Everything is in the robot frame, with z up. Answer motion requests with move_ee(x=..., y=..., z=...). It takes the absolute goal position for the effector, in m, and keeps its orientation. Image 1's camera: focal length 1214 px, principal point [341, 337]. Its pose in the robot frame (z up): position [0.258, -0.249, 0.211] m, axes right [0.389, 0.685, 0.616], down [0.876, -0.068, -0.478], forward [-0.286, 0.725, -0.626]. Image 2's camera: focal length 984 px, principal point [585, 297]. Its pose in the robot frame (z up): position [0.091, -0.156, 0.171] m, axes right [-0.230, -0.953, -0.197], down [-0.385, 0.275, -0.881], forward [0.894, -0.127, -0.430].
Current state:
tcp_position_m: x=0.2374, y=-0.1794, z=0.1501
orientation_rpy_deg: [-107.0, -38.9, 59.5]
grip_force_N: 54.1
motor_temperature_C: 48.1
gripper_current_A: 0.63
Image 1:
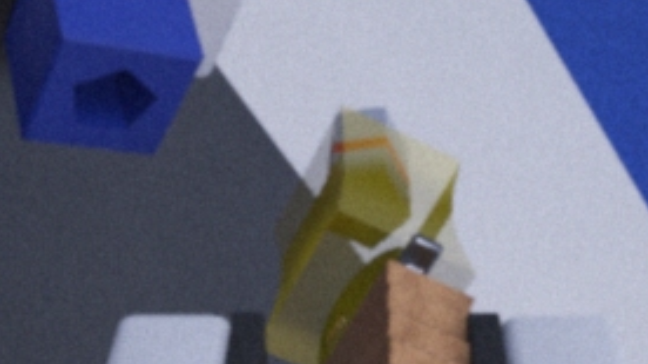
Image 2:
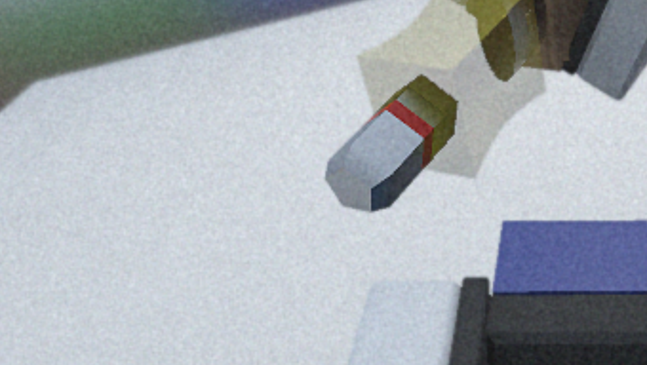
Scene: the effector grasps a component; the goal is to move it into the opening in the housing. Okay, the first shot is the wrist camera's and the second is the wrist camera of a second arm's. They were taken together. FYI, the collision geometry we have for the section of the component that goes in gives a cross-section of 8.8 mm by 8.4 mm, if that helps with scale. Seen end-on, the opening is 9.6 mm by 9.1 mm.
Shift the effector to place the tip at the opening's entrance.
move_ee(x=0.2254, y=-0.2006, z=0.1366)
